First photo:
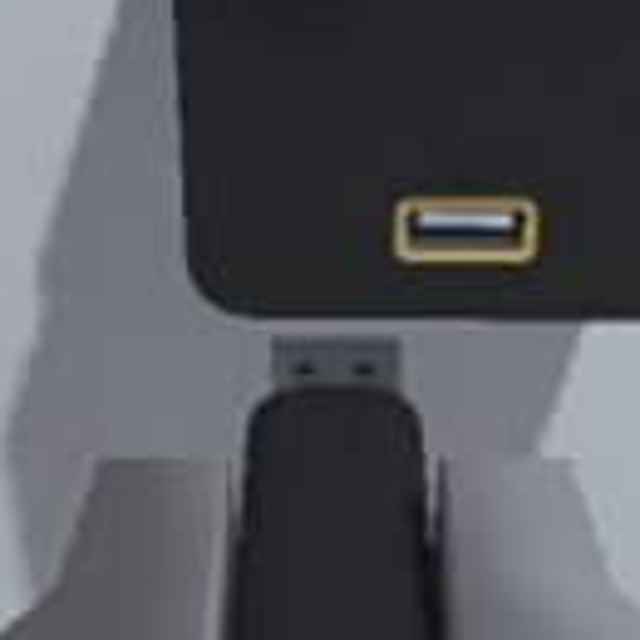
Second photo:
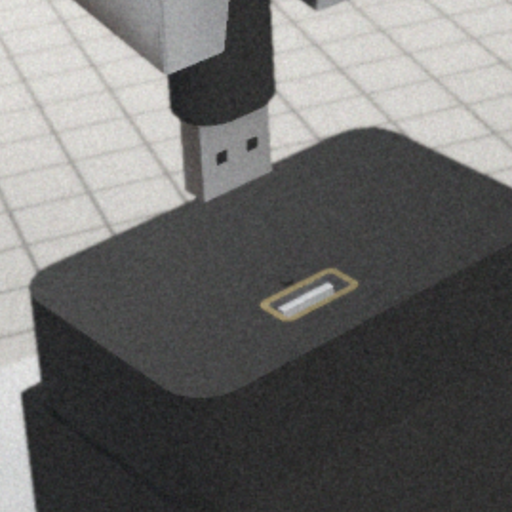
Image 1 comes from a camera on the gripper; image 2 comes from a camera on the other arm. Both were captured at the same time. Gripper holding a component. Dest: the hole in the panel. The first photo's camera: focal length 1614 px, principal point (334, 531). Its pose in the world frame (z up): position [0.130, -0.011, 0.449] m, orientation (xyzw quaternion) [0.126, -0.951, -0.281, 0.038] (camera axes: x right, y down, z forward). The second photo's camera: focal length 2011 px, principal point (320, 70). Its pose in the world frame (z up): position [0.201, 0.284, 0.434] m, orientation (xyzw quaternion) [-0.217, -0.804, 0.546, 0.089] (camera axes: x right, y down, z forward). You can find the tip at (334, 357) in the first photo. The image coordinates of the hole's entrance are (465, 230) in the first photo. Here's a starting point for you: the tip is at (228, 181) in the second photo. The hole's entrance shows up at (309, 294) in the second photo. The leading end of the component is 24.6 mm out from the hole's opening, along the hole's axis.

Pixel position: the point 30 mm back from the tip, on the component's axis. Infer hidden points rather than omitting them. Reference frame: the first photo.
(334, 561)
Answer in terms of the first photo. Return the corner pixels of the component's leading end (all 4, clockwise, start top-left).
(268, 336), (400, 336), (399, 378), (269, 378)
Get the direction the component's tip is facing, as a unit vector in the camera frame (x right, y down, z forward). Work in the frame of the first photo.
[0.00, -0.61, 0.79]
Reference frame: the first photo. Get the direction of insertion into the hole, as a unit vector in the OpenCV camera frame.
[0.00, -0.61, 0.79]
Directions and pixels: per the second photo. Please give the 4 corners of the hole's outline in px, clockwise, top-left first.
(266, 304), (330, 272), (352, 284), (288, 317)
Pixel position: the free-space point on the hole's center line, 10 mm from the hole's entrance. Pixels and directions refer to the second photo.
(306, 235)
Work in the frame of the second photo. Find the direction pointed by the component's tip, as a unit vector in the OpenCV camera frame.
[0.04, 0.89, 0.44]
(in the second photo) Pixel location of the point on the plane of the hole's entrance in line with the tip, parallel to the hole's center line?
(239, 333)
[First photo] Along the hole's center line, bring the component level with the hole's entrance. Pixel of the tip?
(334, 234)
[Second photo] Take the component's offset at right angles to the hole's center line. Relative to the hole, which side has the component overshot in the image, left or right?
Left
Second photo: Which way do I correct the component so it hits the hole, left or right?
right
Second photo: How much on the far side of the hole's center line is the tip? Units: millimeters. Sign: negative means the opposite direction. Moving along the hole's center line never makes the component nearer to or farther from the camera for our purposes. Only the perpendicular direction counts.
-8.9
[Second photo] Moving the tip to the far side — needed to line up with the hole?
Yes
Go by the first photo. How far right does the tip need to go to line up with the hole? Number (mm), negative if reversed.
13.6
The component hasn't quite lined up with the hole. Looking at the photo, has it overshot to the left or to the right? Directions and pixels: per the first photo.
It has overshot to the left.
